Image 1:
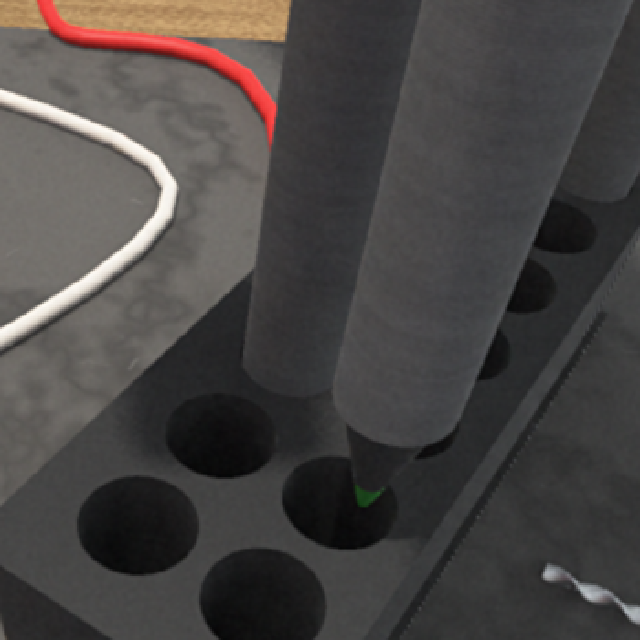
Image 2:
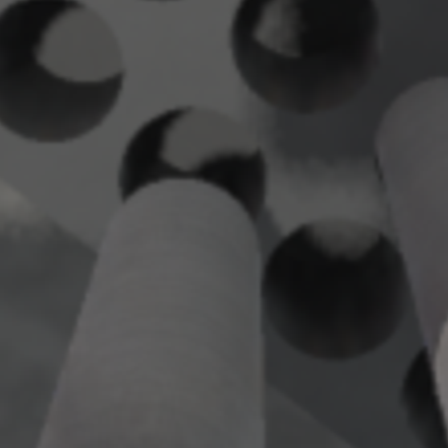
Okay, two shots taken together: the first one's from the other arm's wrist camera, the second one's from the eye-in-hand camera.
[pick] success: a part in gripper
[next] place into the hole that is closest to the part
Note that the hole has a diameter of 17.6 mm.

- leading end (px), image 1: (363, 502)
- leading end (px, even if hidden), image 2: (187, 208)

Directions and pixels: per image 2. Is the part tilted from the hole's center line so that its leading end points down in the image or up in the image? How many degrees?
down, 1°

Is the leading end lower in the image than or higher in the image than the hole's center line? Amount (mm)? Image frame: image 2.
lower, 3.3 mm

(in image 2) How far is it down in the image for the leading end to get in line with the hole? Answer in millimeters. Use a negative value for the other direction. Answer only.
-3.3
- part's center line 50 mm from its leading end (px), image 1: (458, 203)

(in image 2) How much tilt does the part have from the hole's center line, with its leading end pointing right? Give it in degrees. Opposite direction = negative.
-1
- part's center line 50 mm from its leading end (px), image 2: (170, 332)
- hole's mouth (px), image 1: (339, 501)
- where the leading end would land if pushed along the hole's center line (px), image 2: (188, 207)
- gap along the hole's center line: 0.6 mm
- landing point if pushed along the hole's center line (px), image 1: (362, 504)
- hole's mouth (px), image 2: (193, 180)
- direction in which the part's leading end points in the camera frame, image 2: [0.05, -0.18, 0.98]

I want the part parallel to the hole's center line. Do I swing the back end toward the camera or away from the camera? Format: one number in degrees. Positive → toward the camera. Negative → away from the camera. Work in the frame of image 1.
0
